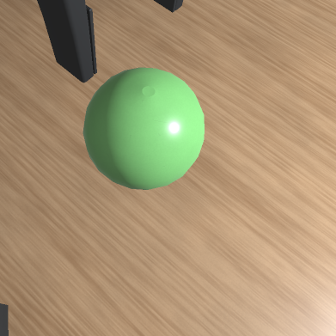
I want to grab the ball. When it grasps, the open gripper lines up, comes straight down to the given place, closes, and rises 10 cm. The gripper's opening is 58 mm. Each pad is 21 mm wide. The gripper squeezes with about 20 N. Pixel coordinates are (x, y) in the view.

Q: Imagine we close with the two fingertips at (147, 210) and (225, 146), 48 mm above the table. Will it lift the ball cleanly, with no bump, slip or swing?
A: No
